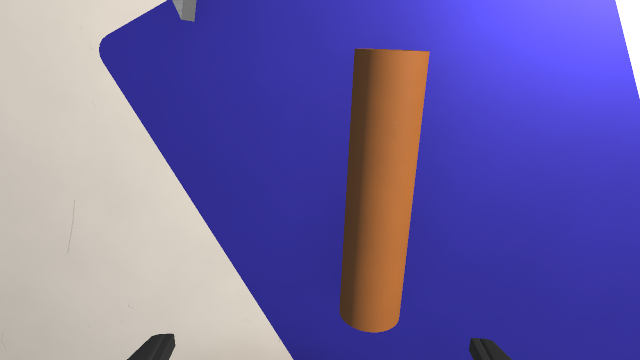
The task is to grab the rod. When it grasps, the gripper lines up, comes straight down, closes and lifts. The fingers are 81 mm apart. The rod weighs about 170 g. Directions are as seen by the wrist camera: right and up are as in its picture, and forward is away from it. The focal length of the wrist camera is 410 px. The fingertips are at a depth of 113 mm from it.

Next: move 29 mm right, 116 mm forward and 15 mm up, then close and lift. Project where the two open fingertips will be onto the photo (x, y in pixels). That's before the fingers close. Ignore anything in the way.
[300, 230] and [445, 233]

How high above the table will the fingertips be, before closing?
37 mm

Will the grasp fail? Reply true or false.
true
